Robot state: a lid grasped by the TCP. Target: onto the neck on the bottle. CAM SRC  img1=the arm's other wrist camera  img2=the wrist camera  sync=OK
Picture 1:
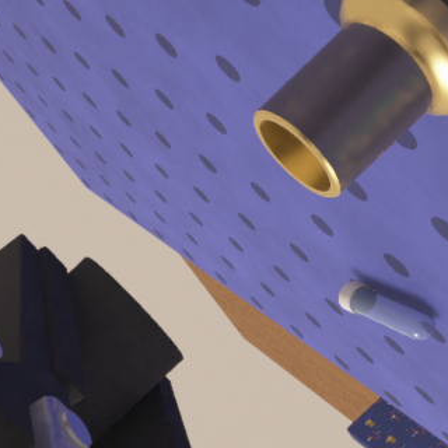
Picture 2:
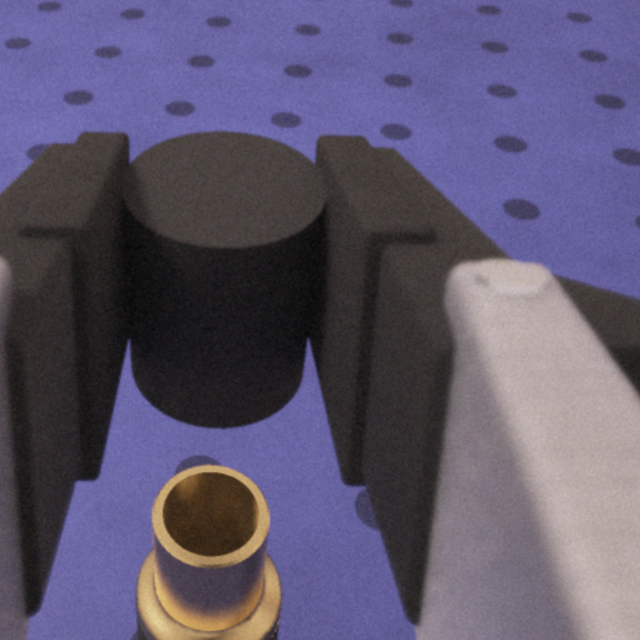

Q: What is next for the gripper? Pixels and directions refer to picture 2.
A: It's lined up and straight, so push it straight on.
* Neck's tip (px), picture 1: (294, 156)
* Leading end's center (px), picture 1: (135, 307)
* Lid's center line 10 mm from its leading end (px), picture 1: (88, 350)
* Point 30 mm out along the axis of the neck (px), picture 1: (153, 290)
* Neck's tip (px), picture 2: (210, 512)
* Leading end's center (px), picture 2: (217, 362)
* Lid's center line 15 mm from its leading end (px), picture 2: (220, 272)
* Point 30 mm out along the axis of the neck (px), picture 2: (214, 380)
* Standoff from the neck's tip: 33.8 mm
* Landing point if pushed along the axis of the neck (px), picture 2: (212, 514)
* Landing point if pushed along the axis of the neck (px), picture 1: (294, 155)
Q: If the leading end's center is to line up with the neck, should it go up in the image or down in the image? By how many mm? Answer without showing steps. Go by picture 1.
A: 0.1 mm down
